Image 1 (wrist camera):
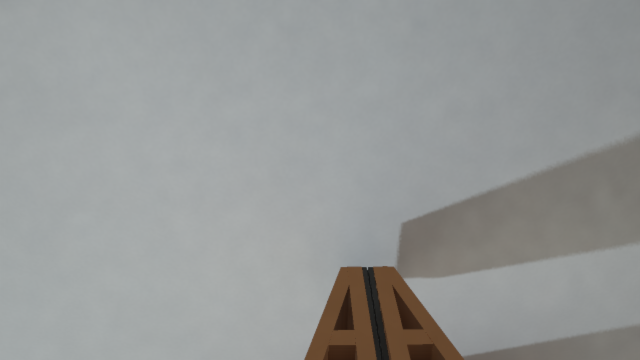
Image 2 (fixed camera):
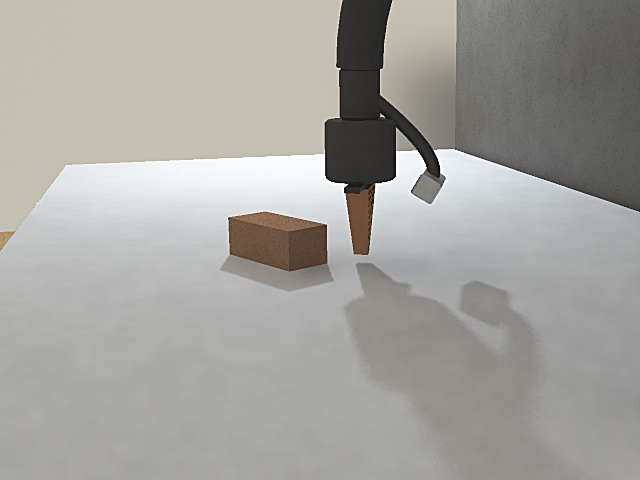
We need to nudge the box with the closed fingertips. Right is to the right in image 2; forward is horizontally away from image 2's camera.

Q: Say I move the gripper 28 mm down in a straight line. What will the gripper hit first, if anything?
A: The table
